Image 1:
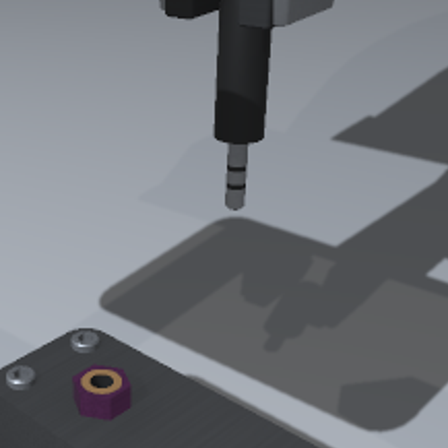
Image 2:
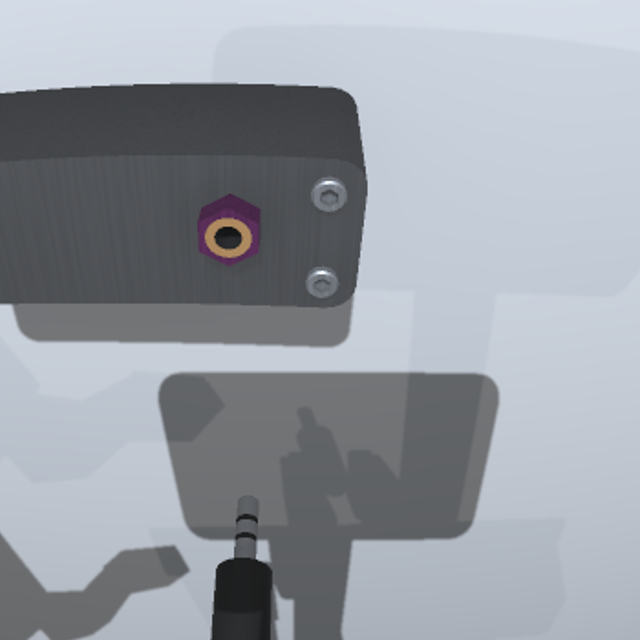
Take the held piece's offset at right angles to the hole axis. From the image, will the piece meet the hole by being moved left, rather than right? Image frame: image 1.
Yes
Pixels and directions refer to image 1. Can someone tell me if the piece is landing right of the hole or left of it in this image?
It's landing right of it.
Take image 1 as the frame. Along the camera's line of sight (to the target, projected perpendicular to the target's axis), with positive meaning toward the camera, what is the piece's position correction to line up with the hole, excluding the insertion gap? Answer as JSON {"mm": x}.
{"mm": 32.0}
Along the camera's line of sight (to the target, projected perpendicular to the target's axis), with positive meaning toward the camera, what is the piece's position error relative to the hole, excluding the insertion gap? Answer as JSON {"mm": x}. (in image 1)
{"mm": -32.0}
